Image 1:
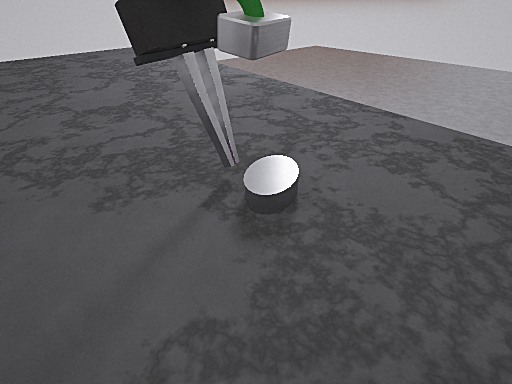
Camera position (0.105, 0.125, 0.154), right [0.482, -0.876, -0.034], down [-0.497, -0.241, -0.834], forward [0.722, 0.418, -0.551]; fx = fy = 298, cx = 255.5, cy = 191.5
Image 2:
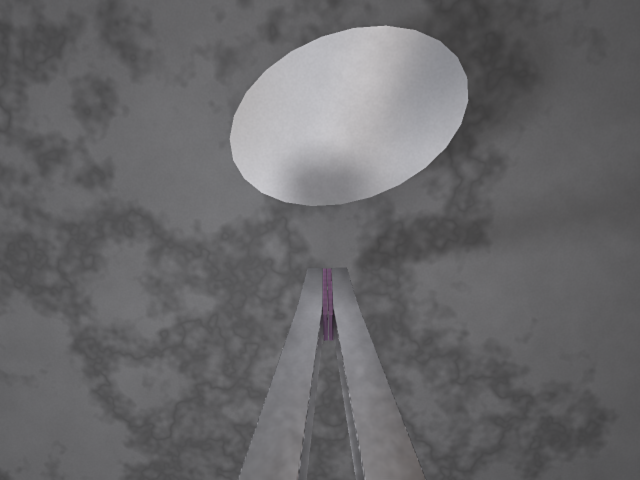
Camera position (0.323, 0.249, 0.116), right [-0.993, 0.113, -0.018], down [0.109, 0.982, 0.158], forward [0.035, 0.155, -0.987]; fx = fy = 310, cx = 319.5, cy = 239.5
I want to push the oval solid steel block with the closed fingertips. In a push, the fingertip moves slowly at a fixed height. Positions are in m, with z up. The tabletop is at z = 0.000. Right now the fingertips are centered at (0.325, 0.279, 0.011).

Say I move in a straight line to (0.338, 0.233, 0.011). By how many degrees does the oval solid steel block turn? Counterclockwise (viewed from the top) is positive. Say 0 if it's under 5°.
-29
